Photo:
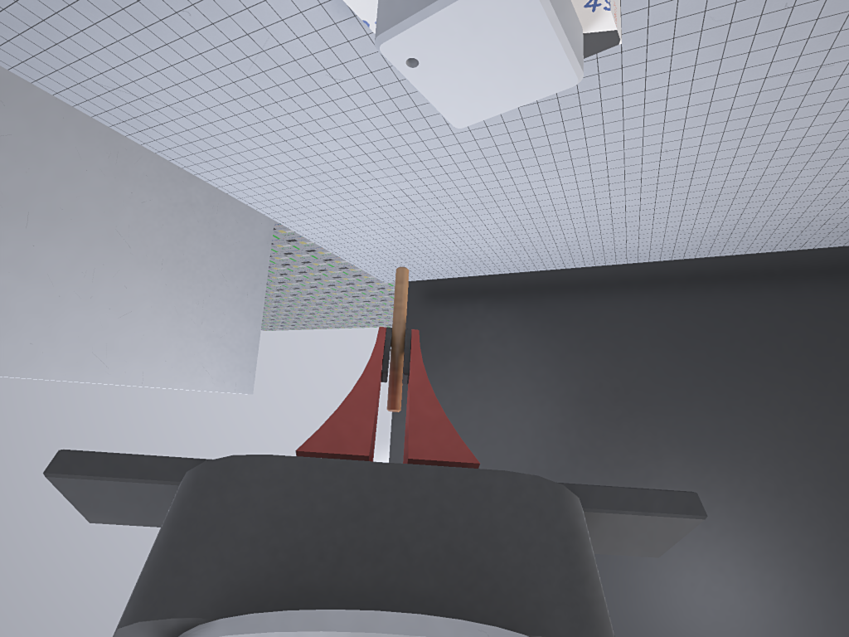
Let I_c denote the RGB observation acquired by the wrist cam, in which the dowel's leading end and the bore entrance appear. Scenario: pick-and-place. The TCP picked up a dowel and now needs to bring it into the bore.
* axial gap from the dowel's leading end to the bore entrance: 74.2 mm
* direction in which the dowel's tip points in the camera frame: [0.05, -0.98, 0.20]
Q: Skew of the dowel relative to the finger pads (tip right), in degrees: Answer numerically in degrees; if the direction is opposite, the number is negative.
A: -1
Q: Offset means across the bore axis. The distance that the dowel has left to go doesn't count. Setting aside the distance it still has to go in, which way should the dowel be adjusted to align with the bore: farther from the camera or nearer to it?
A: Nearer
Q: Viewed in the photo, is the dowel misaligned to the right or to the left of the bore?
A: Right
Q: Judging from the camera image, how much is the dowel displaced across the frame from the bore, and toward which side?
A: 1.1 mm toward the right
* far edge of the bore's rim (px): [412, 67]
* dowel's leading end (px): [402, 268]
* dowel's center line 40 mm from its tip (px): [394, 395]
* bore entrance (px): [412, 62]
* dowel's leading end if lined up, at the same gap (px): [399, 267]
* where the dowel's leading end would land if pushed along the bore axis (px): [415, 65]
